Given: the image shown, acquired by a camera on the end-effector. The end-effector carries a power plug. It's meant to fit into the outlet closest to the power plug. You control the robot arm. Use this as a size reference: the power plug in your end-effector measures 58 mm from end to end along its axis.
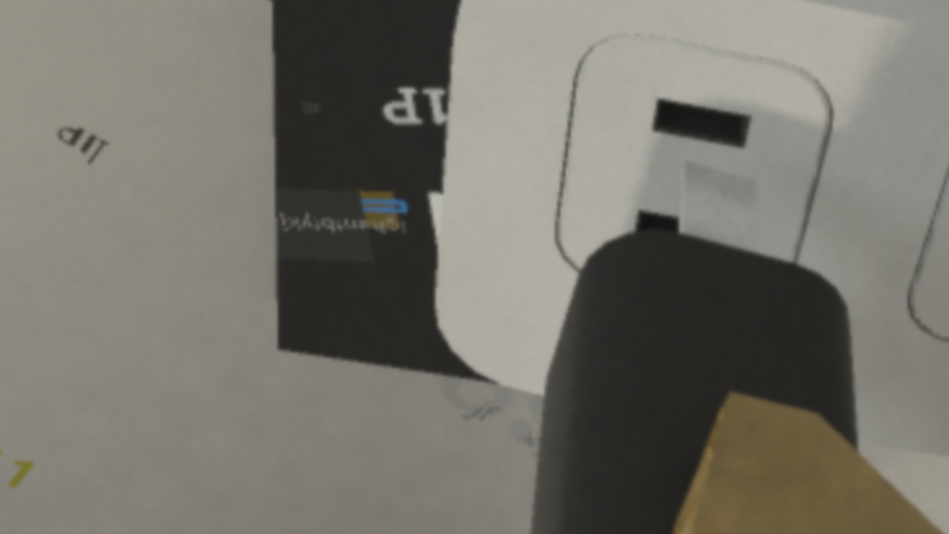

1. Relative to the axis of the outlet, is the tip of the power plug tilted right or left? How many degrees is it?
1 deg left
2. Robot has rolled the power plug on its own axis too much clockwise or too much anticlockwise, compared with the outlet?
clockwise
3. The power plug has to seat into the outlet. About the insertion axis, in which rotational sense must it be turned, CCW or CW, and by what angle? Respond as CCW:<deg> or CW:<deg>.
CCW:7
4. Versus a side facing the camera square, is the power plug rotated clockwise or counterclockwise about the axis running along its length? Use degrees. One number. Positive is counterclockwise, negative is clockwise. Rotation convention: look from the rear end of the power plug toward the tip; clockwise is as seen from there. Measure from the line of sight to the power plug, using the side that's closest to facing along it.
-15
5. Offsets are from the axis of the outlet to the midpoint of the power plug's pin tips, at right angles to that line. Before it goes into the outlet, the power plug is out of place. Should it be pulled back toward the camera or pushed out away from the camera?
Pushed out
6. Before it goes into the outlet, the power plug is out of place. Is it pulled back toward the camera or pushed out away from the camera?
Pulled back
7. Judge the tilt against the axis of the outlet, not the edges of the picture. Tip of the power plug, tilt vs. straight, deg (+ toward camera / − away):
-2°
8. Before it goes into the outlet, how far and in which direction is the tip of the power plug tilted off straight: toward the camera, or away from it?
2° away from the camera
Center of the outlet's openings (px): (690, 179)
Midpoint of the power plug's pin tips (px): (698, 230)
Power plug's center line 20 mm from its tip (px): (695, 379)
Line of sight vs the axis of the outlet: 38 deg
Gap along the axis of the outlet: 8.1 mm
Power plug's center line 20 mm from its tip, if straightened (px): (688, 386)
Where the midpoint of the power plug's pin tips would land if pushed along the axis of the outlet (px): (701, 174)
